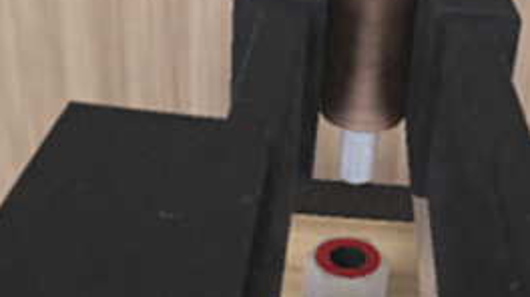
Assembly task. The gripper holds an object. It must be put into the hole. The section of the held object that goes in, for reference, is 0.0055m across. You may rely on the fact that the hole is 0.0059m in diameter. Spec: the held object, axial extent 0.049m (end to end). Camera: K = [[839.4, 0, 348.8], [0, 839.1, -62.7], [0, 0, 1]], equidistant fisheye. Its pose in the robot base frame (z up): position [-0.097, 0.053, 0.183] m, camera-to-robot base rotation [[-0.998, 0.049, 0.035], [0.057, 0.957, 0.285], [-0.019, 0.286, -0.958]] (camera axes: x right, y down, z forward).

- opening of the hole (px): (347, 257)
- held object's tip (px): (355, 176)
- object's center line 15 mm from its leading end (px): (364, 86)
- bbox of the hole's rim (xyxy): [328, 245, 366, 269]
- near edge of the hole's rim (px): (346, 269)
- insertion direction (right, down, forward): [-0.08, 0.95, 0.29]
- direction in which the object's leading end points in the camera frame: [-0.08, 0.95, 0.29]
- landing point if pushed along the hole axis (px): (348, 246)
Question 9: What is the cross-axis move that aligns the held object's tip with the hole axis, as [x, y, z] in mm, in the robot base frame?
[0.1, 0.0, 2.8]
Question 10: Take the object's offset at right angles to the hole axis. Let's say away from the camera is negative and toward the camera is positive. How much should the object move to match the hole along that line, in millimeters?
+2.8 mm
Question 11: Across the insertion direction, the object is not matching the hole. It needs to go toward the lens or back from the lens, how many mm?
Toward the lens, 2.8 mm.
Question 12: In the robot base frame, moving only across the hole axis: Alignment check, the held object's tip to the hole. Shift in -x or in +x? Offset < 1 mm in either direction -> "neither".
neither
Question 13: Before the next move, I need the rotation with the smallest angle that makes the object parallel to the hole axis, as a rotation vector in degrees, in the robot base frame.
[0, 0, 0]
